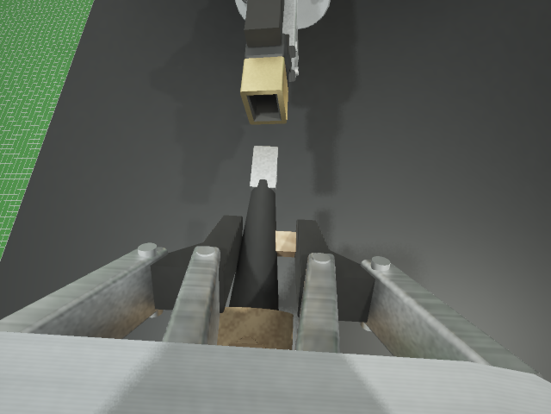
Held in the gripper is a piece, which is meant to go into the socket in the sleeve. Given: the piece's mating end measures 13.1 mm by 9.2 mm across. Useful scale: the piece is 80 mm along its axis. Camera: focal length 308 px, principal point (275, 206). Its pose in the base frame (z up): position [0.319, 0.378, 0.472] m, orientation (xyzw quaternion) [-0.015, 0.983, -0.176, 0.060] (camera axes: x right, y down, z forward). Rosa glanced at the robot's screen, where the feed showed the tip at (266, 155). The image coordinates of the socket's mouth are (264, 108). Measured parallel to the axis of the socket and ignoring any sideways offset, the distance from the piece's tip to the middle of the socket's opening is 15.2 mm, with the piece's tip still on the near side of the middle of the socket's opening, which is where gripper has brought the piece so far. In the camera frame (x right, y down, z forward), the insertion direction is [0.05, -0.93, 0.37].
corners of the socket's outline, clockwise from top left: (248, 96), (275, 95), (279, 119), (255, 120)
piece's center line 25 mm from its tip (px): (261, 212)
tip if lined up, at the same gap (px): (262, 141)
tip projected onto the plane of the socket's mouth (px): (268, 123)
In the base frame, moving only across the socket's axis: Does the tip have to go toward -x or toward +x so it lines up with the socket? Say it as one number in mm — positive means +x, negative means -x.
0.2
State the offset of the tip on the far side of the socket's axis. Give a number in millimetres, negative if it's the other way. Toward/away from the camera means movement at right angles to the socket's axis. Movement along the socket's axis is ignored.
9.5
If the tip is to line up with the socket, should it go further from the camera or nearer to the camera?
nearer
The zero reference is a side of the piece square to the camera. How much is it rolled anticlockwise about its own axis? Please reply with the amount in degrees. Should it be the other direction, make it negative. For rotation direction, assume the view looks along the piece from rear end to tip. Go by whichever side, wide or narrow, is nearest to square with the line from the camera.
3.7
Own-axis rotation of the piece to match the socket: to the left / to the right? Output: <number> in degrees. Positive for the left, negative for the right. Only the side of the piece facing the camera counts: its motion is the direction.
7.2
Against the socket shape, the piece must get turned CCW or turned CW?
CCW
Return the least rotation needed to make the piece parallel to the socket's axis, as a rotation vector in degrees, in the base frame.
[-3, 0, 0]
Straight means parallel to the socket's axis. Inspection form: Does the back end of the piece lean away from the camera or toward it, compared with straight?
The back end leans 2.7° toward the camera.
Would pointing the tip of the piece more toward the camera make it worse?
No
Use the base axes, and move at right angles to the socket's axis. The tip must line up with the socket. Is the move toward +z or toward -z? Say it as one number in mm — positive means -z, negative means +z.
-9.7
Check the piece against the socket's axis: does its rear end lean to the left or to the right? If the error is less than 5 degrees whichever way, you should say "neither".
neither
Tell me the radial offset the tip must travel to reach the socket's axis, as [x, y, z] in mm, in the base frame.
[0.2, -0.2, 9.7]
